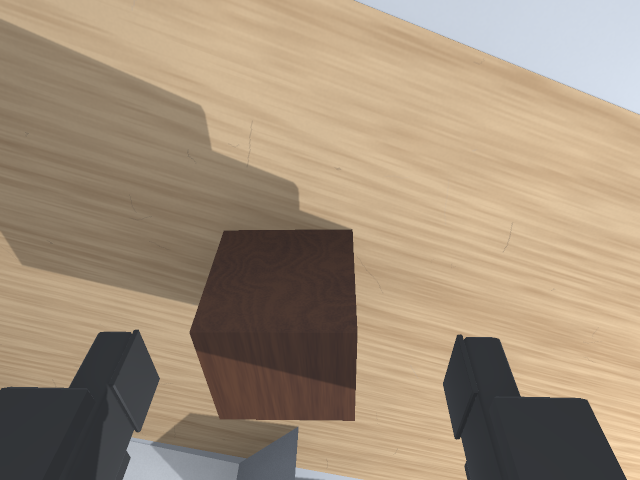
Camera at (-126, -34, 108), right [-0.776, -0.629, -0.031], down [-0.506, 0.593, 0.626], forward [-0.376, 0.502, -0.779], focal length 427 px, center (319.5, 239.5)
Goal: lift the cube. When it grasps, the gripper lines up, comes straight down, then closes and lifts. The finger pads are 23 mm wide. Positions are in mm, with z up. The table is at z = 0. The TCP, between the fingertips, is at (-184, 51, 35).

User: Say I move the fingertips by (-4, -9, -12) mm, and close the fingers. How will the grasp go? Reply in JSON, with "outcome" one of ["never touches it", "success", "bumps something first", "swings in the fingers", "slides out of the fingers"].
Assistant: {"outcome": "success"}
